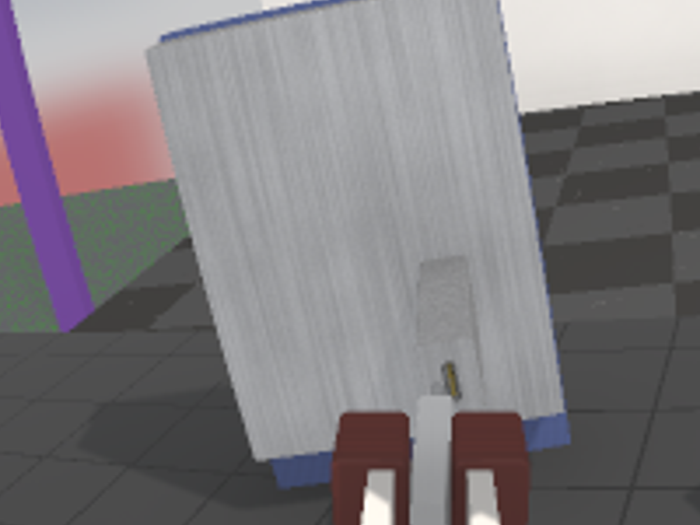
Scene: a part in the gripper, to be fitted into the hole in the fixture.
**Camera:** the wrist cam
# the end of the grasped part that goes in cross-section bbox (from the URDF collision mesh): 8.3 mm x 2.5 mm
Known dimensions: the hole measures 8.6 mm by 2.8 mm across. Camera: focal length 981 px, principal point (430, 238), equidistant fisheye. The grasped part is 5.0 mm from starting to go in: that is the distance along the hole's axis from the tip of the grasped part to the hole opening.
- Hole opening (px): (451, 382)
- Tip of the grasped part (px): (438, 401)
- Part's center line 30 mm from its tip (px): (430, 495)
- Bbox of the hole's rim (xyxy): [441, 361, 461, 403]
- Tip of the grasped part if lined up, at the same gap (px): (451, 395)
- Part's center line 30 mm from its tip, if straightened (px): (437, 492)
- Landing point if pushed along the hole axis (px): (438, 389)

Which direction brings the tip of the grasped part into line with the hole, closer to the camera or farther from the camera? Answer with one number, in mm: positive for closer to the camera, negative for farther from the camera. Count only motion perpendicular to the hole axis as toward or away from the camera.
1.3

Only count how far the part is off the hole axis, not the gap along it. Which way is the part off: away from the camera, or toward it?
away

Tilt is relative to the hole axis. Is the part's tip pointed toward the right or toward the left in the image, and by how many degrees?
Toward the right, 2°

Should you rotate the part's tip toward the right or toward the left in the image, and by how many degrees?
Toward the left, 2°
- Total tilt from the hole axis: 2°
